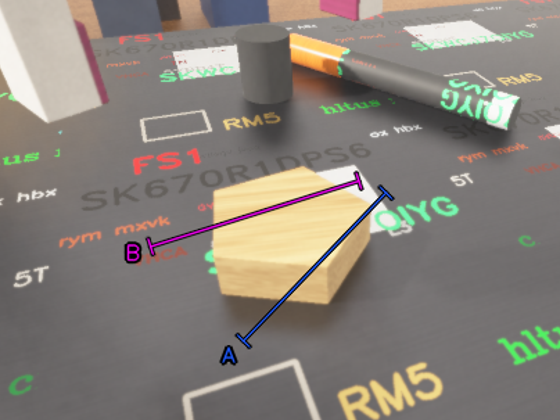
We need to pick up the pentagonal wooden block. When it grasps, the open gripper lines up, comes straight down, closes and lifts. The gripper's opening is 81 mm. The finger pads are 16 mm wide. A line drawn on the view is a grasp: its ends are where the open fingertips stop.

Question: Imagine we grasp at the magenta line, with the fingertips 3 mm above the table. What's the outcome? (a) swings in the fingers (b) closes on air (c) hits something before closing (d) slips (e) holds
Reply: e
